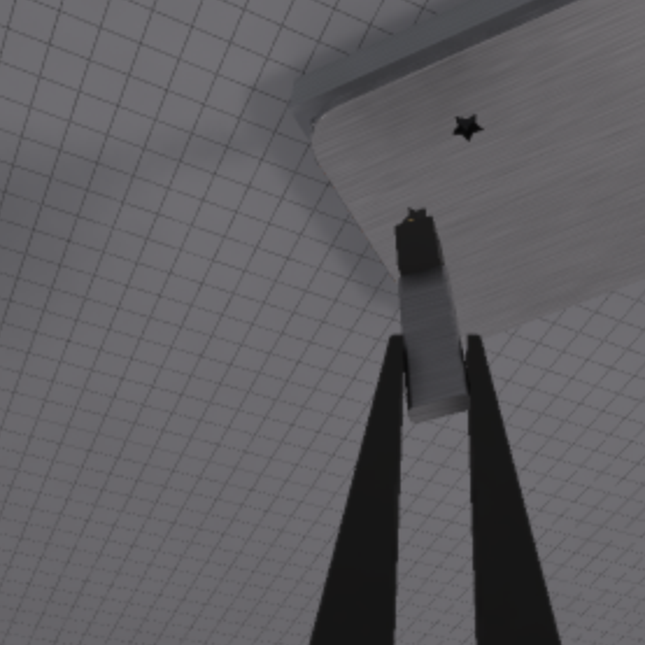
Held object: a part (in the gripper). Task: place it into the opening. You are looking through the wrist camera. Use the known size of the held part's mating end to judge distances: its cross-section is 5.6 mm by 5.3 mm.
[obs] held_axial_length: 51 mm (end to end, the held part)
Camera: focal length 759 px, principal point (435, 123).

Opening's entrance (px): (467, 127)
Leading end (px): (415, 217)
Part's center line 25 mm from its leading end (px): (425, 293)
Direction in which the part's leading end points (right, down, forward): [-0.09, -0.40, 0.91]
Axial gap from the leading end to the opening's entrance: 22 mm
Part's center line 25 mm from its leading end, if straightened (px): (422, 306)
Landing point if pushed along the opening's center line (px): (411, 158)
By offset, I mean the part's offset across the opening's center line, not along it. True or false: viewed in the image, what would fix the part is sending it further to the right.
True
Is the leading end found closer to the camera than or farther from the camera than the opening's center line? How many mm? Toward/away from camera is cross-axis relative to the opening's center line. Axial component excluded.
6 mm farther
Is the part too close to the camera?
No.
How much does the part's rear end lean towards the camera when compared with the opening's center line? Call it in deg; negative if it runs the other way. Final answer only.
6
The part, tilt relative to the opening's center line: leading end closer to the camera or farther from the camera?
Farther
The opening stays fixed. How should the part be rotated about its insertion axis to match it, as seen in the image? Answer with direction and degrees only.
counterclockwise 10 degrees
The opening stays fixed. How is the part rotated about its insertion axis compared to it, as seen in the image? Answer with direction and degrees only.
clockwise 10 degrees
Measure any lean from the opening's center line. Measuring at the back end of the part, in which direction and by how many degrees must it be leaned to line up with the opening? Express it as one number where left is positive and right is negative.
+2°
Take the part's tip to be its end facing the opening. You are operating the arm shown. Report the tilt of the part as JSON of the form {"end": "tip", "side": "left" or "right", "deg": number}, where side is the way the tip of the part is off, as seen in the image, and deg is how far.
{"end": "tip", "side": "left", "deg": 2}
